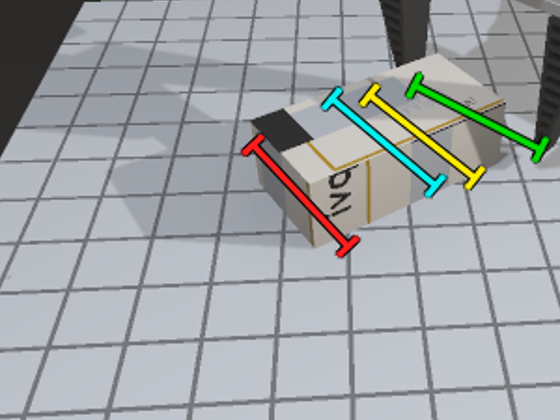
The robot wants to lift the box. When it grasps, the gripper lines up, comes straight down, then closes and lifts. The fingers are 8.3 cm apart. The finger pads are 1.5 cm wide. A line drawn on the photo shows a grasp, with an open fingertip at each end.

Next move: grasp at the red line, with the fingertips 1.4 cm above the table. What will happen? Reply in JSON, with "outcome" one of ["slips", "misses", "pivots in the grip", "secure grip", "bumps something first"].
{"outcome": "secure grip"}
